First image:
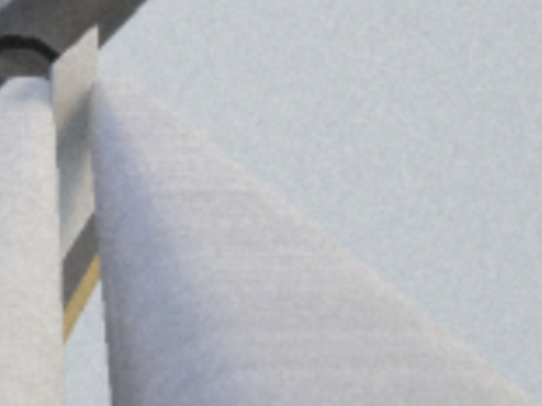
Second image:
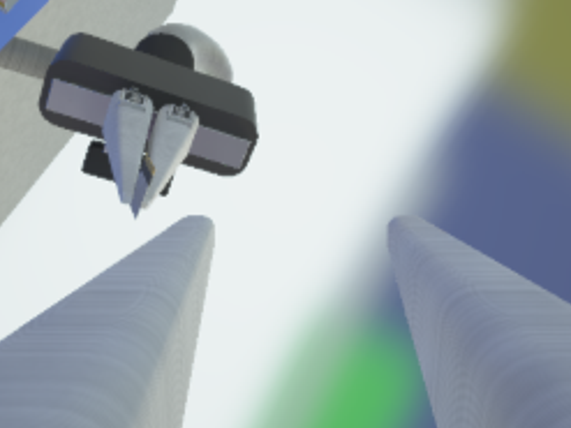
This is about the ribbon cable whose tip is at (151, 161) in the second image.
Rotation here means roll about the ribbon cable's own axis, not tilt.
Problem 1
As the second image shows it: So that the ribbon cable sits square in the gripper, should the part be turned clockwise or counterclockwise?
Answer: Clockwise
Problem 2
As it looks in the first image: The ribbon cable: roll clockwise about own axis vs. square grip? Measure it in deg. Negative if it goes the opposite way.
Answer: 17
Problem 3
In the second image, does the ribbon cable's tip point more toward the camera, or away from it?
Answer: Toward
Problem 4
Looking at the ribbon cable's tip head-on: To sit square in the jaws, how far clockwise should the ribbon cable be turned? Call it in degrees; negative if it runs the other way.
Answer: 17
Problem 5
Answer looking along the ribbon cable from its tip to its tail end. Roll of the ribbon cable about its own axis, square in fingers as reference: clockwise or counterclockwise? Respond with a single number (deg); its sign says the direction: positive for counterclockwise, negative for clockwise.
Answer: 17
